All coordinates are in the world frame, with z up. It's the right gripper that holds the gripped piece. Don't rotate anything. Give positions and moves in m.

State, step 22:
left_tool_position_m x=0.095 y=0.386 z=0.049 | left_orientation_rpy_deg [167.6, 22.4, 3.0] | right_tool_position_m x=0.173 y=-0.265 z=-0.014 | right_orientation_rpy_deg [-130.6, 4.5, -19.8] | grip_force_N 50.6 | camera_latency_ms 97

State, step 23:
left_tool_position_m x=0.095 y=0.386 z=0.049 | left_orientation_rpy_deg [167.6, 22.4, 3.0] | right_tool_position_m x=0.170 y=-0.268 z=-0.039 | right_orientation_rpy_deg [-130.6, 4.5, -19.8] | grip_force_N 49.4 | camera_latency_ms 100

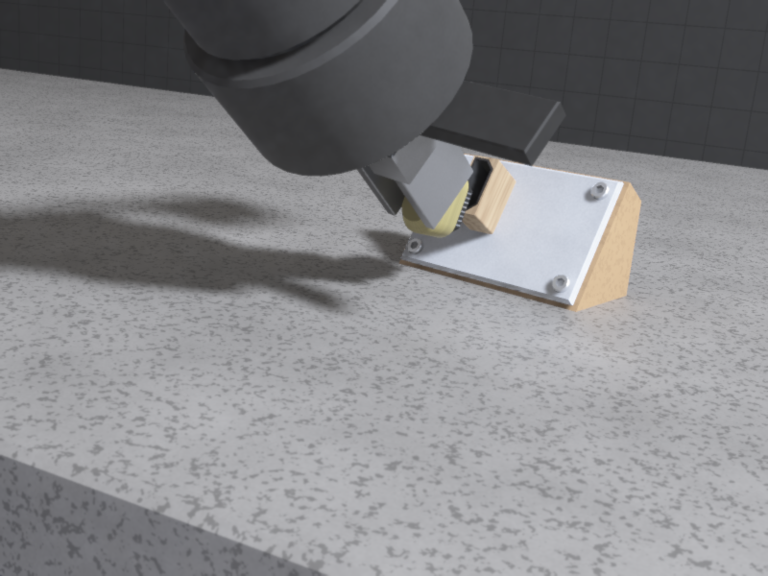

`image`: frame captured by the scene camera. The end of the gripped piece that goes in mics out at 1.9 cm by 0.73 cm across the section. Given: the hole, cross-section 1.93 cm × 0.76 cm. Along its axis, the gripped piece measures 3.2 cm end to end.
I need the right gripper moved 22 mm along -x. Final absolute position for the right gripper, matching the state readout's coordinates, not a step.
x=0.148 y=-0.268 z=-0.039
